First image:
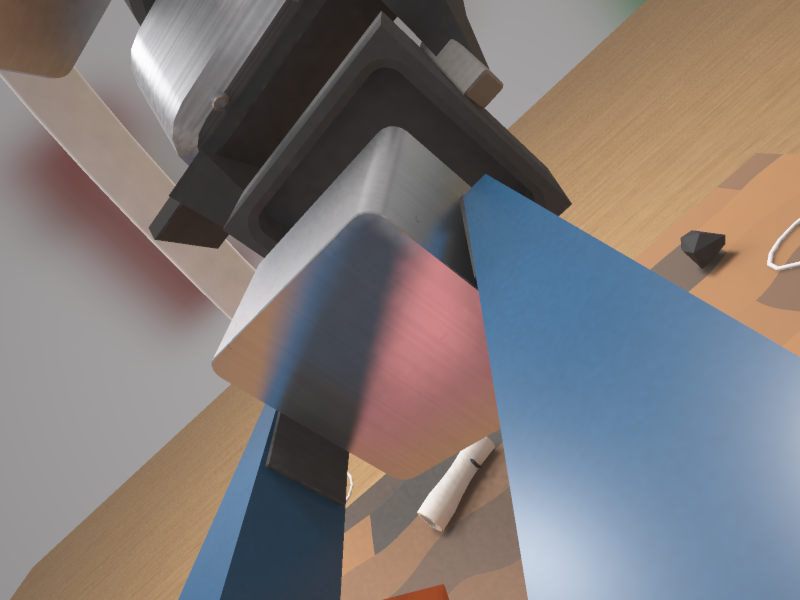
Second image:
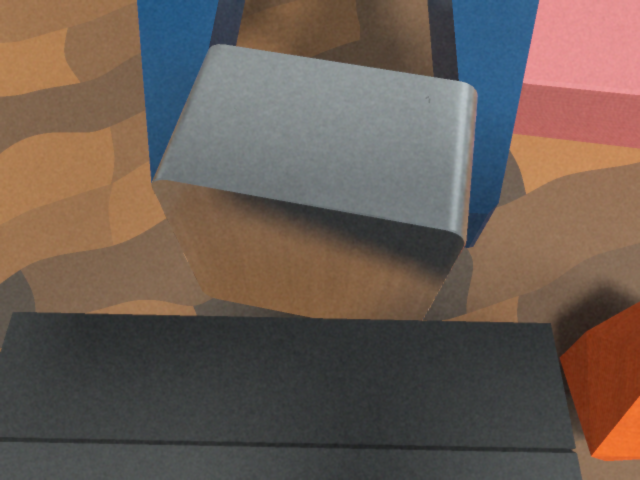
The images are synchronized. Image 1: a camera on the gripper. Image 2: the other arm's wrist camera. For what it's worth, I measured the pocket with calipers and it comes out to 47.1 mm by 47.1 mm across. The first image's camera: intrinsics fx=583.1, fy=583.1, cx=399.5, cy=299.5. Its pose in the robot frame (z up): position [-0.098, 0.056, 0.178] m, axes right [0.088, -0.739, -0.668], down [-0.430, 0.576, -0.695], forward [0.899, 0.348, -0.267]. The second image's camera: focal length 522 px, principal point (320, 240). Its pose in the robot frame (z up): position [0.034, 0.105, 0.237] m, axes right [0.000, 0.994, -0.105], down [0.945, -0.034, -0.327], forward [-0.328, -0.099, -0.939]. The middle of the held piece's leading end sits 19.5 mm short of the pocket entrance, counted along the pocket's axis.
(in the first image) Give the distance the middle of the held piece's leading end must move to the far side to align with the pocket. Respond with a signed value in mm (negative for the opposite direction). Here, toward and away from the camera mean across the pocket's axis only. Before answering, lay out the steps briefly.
The first image: leading end at (405, 272), pocket at (396, 217)
The second image: leading end at (305, 272), pocket at (291, 380)
Let g be the gap along the axis, d the offset away from the first image's camera, and s the offset to the right in the first image
s ≈ 1.4 mm
In the first image it looks 11.1 mm out along the axis: 0.41 g + 0.91 d - 0.01 s = 11.1
In the second image it looks 18.2 mm out along the axis: 0.97 g - 0.15 d - 0.17 s = 18.2
Solving: g = 19.5 mm, d = 3.4 mm
=> -3.4
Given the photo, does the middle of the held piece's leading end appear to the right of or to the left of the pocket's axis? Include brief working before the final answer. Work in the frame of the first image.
Leading end at (405, 272), pocket at (396, 217)
Gap along the axis ≈ 19.5 mm
Pushed straight in, it lands at (402, 230)
Its miss has a component of 6.1 px right
Scale that way ≈ 4.42 px/mm
Offset = 6.1 / 4.42 = 1.4 mm
=> right
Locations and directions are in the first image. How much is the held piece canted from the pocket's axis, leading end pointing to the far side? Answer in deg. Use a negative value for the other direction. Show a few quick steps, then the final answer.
If it were straight, the held piece would be seen about 30° from end-on
It's seen about 38° from end-on
Its tail end leans 38 - 30 = 8° to the far side, so its leading end points to the near side
=> -8
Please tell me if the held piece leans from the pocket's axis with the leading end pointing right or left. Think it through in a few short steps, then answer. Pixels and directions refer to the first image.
Leading end at (405, 272)
20 mm back along its center line: (394, 342)
If it were straight, that would be at (408, 330)
The difference has a component of 15.0 px left
At about 5.8 px/mm, that's 15.0 / 5.8 = 2.6 mm
Its tail end leans asin(2.6 / 20) = 7° that way, so its leading end points right
=> right
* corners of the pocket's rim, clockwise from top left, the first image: (383, 59), (544, 206), (405, 336), (249, 227)
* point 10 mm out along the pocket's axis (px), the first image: (396, 236)
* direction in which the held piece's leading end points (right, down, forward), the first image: [0.10, -0.64, 0.76]
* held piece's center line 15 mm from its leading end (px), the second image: (322, 201)
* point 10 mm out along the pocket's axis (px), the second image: (294, 317)
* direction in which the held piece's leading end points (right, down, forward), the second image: [-0.20, 0.86, -0.46]
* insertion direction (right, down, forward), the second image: [-0.02, 0.88, -0.47]
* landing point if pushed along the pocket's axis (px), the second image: (302, 386)
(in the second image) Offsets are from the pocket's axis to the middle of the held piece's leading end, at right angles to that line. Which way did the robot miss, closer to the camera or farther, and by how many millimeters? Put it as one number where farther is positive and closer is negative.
+3.3 mm
